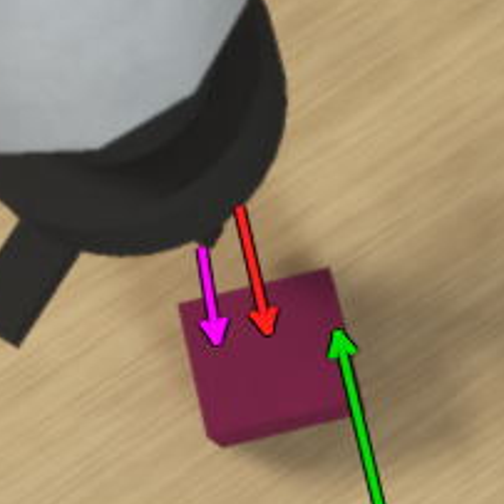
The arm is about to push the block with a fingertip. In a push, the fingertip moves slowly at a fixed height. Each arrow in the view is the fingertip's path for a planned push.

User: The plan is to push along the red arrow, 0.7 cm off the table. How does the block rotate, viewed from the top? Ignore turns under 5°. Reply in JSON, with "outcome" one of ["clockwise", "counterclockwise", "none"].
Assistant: {"outcome": "none"}
